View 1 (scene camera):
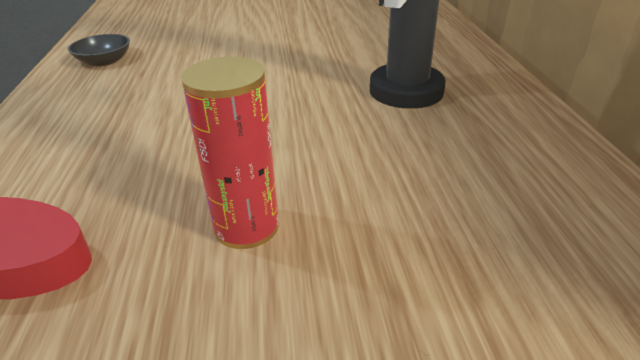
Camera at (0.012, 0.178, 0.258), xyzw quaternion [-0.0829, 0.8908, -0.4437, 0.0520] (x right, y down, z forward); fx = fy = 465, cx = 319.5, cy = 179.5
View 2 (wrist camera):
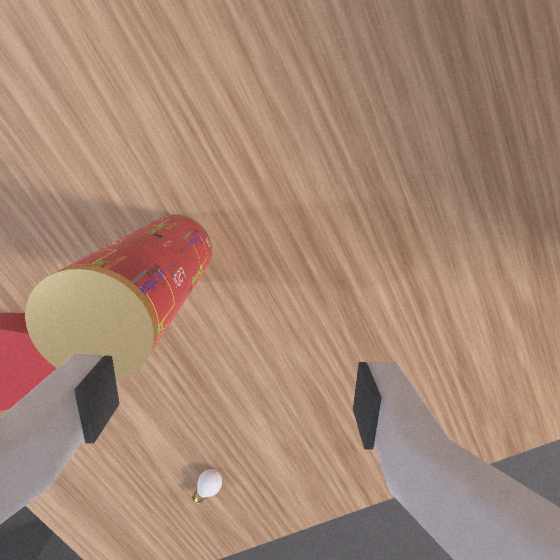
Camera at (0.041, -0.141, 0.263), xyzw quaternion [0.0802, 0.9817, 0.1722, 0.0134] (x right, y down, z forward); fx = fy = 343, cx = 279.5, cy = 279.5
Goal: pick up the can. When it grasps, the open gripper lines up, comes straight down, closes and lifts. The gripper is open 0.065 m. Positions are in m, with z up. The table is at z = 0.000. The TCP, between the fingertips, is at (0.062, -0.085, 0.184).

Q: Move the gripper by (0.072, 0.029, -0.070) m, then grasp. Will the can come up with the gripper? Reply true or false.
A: false

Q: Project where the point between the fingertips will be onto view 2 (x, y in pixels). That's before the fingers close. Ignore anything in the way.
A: (123, 364)

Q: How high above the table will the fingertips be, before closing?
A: 0.115 m

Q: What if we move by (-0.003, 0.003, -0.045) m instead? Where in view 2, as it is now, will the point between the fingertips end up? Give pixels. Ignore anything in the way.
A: (258, 318)

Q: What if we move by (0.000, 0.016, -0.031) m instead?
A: (254, 367)

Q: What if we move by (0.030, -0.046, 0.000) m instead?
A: (71, 237)

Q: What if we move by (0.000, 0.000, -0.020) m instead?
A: (243, 344)

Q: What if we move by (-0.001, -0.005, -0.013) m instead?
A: (242, 342)

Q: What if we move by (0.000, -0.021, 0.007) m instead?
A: (214, 327)

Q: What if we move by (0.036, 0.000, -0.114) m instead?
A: (199, 271)

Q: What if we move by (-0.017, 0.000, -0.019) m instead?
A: (295, 339)
